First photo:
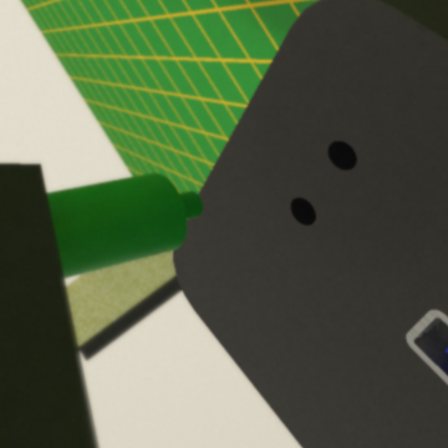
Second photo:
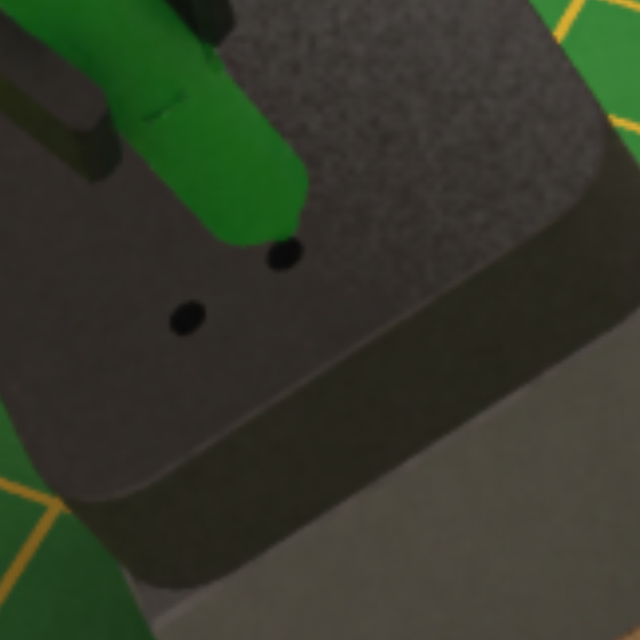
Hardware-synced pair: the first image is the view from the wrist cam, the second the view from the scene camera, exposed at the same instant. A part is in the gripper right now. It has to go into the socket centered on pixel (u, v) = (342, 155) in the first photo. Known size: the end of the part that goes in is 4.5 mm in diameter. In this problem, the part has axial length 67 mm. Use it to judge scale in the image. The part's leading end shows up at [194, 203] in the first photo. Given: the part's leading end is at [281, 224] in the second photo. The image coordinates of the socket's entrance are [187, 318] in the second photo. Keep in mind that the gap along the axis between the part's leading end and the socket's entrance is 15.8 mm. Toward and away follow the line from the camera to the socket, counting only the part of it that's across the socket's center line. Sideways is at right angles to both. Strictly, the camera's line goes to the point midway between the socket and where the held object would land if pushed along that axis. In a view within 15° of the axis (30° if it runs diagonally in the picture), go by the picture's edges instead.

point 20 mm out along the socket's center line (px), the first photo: [261, 187]
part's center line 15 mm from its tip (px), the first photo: [125, 219]
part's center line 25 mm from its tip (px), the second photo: [191, 123]
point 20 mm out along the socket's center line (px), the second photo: [114, 230]
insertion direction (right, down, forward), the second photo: [0.47, 0.47, 0.74]
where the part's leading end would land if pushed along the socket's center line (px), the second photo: [335, 295]
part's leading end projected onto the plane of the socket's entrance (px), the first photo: [254, 180]

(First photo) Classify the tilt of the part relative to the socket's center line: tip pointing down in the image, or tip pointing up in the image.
down

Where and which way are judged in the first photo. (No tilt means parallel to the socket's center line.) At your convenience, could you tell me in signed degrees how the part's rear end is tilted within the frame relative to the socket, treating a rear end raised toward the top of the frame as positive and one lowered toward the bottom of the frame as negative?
+6°

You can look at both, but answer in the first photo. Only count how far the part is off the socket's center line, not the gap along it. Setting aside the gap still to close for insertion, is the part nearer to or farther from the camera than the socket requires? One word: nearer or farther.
farther

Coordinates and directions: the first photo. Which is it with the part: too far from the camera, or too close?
Too far from the camera, 19.3 mm.

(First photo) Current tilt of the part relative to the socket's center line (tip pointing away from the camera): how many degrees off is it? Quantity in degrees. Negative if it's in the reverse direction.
-1

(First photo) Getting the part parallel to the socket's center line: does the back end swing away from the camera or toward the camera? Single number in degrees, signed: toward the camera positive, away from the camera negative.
1
